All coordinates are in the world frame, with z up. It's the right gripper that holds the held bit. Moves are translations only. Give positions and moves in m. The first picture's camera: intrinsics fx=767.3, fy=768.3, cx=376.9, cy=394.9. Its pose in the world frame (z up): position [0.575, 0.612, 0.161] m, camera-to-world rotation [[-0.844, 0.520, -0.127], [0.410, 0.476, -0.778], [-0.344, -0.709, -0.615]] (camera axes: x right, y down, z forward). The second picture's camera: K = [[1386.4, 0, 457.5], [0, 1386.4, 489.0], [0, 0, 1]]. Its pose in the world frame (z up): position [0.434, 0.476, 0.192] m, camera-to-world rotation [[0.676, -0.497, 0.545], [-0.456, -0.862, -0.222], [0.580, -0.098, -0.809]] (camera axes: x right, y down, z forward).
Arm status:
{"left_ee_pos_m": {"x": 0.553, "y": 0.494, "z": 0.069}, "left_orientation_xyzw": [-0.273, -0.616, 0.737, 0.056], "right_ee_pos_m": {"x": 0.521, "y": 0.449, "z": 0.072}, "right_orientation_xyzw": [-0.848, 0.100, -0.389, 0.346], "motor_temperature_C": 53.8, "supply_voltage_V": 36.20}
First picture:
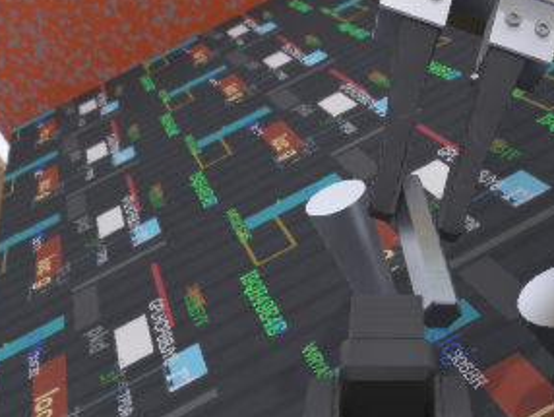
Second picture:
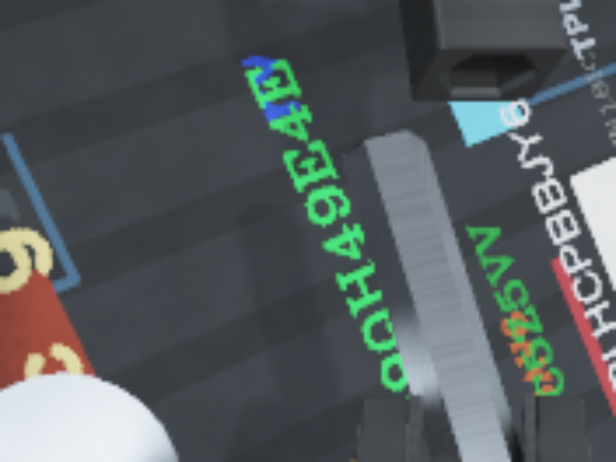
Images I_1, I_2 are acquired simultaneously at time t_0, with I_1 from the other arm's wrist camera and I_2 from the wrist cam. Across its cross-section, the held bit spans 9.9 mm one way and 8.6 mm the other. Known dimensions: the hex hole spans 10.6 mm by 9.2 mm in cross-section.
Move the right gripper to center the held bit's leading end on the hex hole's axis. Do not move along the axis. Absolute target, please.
{"x": 0.530, "y": 0.445, "z": 0.080}
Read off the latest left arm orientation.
[-0.273, -0.616, 0.737, 0.056]
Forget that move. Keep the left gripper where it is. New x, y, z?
{"x": 0.553, "y": 0.494, "z": 0.069}
